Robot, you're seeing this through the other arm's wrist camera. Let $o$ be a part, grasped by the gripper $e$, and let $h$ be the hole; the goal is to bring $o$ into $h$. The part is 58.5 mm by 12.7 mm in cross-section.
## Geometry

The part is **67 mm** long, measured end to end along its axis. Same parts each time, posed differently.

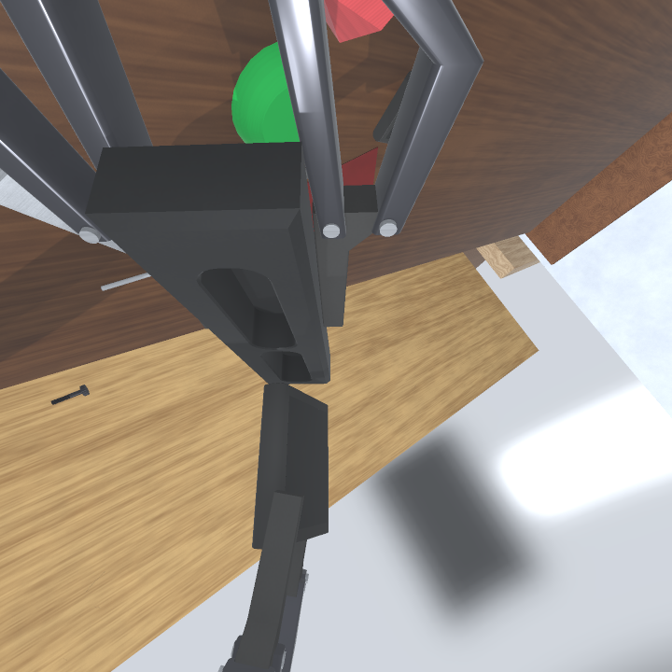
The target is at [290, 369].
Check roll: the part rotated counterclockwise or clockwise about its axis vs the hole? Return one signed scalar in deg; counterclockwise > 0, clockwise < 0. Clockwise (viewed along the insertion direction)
20
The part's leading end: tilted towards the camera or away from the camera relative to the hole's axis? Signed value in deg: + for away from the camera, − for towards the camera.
5
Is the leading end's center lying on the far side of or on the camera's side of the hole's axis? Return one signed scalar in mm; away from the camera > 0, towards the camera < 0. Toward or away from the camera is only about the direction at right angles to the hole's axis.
18.0
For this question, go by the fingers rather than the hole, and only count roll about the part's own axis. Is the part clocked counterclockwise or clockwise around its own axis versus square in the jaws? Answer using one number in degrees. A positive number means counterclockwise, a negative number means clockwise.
20
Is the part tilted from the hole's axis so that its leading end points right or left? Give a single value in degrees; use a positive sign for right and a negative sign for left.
1
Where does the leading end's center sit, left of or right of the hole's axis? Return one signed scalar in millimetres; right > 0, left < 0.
5.4
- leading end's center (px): [299, 396]

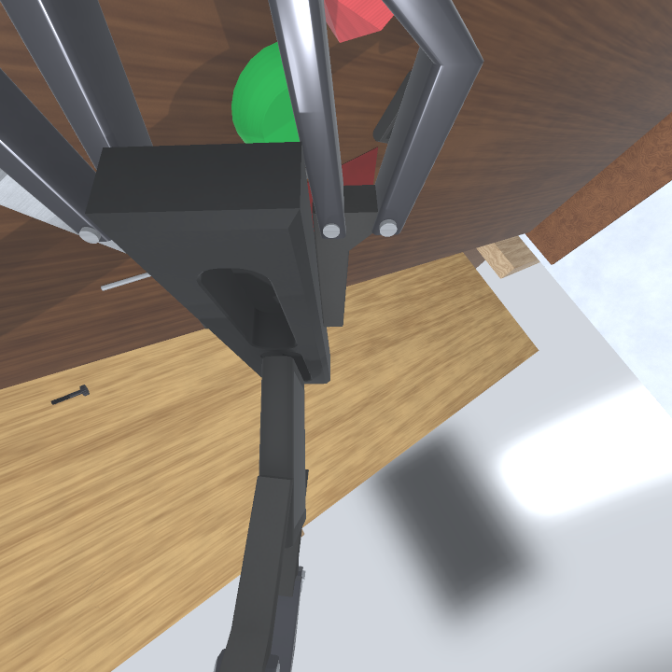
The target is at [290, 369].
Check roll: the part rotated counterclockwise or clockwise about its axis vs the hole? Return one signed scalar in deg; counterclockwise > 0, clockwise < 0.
-1
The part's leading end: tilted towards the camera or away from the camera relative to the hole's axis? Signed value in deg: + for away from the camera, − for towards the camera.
0
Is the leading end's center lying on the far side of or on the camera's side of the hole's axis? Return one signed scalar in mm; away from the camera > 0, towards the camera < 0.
-8.2
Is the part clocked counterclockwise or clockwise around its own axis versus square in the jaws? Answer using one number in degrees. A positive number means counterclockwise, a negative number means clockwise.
0
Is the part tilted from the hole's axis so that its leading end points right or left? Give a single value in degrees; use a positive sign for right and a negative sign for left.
-2
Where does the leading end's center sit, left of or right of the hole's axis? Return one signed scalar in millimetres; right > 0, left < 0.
-1.7
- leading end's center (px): [286, 372]

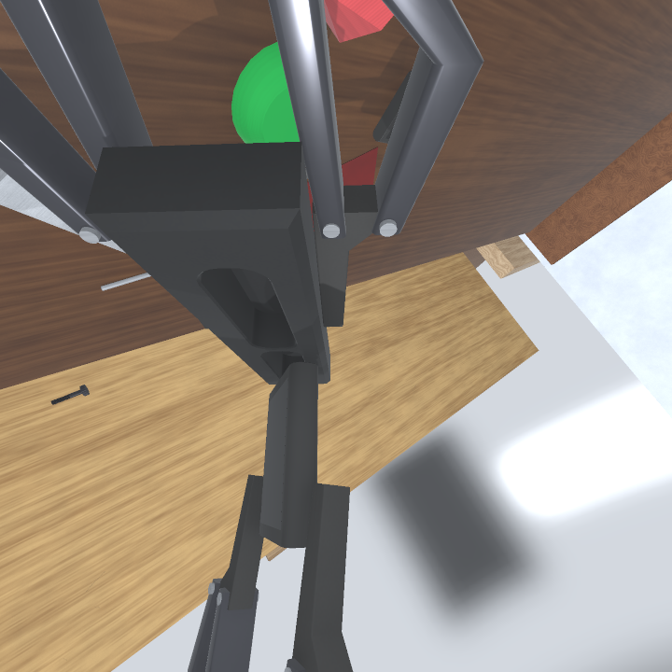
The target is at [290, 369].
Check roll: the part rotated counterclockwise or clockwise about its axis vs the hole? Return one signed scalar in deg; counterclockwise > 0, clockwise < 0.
-22
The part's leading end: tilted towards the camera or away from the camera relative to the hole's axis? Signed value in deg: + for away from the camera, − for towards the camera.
6
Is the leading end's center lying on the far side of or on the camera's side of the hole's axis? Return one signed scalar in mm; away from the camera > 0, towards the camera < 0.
-0.5
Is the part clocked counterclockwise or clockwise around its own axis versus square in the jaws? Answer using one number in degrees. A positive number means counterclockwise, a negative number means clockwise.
14
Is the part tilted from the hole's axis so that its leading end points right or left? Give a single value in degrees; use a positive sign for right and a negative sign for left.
1
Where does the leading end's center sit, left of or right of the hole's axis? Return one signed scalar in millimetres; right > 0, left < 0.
0.7
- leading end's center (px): [290, 382]

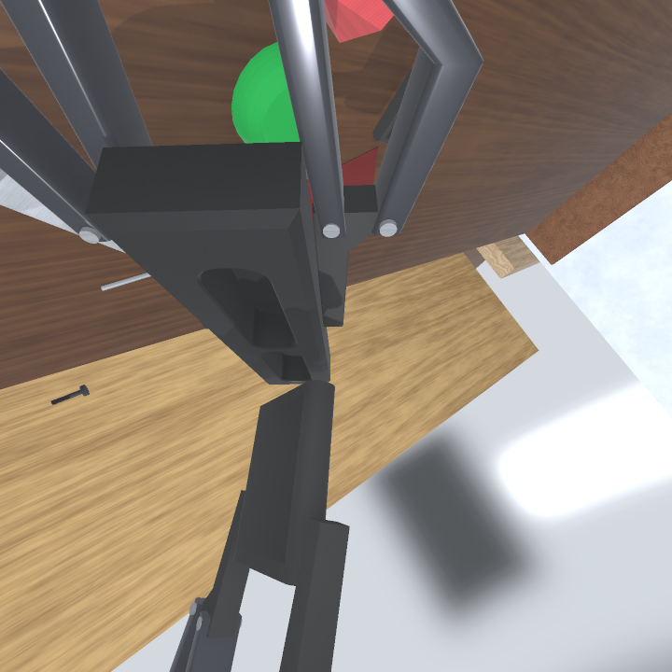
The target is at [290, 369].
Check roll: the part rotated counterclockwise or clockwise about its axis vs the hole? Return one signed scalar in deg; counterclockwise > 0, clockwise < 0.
-35
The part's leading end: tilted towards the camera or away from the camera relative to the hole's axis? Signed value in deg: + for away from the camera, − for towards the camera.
8
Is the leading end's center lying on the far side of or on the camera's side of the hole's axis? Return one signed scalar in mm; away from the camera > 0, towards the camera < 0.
-8.2
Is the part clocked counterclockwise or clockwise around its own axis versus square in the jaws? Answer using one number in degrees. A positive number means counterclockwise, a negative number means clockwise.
1
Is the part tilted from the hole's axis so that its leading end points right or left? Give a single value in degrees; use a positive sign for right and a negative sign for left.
6
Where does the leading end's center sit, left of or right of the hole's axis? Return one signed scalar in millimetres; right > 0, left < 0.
2.1
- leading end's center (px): [293, 397]

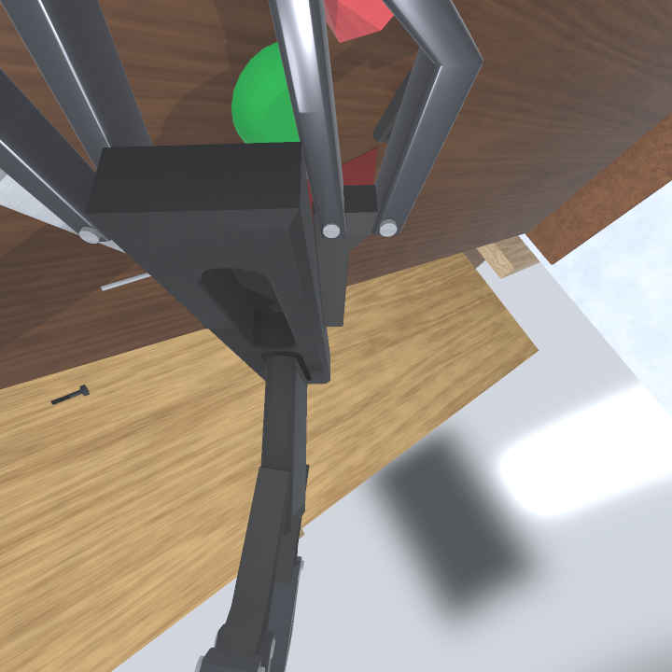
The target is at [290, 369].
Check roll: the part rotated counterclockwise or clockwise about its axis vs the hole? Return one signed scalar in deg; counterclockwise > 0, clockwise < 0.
0
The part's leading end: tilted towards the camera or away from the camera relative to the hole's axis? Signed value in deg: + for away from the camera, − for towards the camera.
0
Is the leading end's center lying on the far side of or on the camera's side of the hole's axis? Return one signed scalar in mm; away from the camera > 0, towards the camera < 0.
0.0
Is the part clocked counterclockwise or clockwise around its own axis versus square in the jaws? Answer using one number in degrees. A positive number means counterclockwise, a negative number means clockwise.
0
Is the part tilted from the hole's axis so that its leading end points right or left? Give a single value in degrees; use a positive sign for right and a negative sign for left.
0
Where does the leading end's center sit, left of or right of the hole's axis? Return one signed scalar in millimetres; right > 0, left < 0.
0.0
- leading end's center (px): [289, 371]

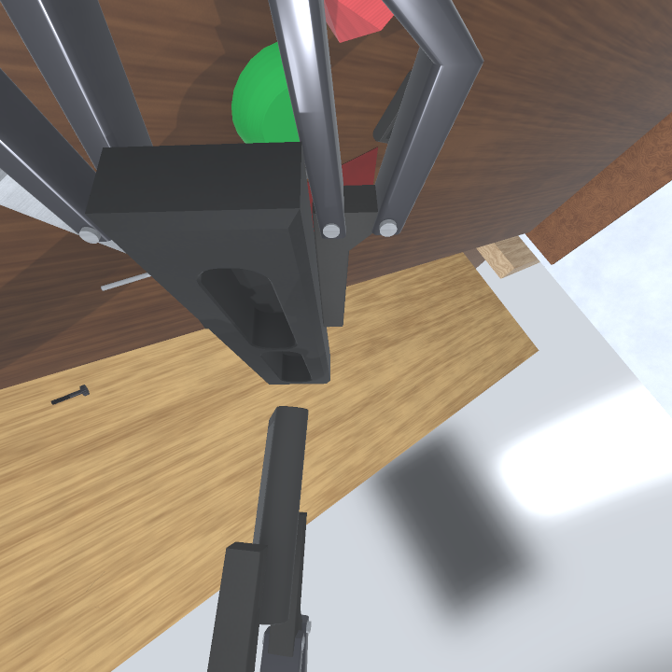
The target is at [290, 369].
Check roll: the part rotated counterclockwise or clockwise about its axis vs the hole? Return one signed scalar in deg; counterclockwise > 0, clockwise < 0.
-15
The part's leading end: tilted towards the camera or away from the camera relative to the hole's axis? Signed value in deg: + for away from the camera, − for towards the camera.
1
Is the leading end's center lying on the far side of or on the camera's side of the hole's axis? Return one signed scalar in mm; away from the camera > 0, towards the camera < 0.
-8.6
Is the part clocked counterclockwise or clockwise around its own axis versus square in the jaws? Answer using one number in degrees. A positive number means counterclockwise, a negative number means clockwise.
-21
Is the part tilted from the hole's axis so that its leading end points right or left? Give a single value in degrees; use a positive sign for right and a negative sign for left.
5
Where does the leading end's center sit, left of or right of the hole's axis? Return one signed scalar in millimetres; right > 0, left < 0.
-1.1
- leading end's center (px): [286, 415]

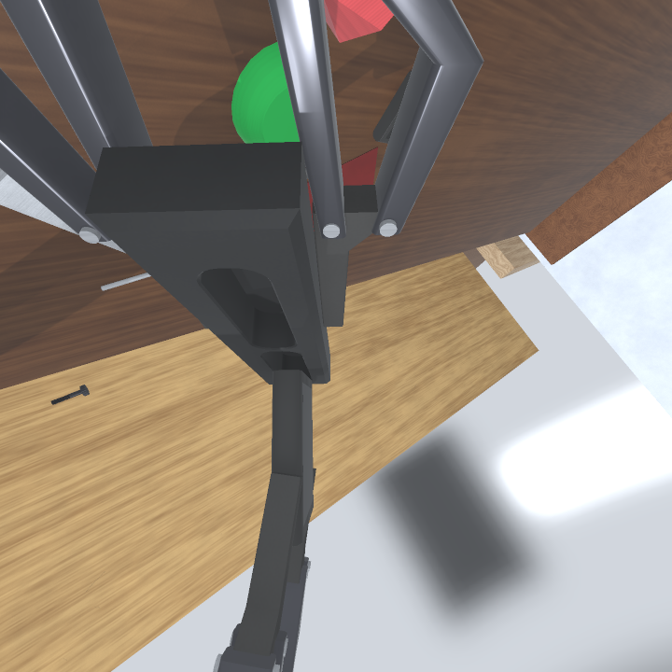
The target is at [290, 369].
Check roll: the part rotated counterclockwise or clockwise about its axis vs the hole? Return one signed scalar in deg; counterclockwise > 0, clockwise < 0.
0
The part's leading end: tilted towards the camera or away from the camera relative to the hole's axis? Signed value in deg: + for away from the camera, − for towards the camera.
-6
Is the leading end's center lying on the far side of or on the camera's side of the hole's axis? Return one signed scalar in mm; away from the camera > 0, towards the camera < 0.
0.4
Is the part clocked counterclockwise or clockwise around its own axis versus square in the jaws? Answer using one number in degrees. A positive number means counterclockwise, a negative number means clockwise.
0
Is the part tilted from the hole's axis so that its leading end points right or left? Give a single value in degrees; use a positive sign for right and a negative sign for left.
-2
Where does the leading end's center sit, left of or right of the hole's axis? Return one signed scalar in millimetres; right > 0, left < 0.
2.6
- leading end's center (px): [295, 376]

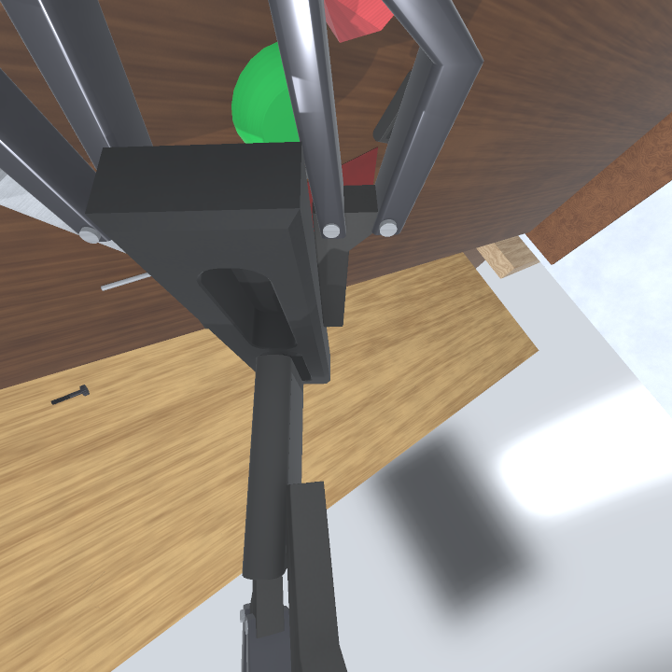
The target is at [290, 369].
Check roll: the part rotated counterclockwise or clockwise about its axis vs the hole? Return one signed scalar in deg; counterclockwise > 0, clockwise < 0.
-1
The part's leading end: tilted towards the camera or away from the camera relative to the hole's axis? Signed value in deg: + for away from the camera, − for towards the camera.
0
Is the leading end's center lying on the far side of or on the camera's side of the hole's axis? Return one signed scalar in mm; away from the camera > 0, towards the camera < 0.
-23.2
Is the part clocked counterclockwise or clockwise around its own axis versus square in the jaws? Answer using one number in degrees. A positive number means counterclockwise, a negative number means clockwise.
22
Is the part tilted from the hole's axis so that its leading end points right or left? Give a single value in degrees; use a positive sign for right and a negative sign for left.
0
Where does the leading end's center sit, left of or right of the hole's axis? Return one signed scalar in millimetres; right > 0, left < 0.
-2.8
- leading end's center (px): [283, 372]
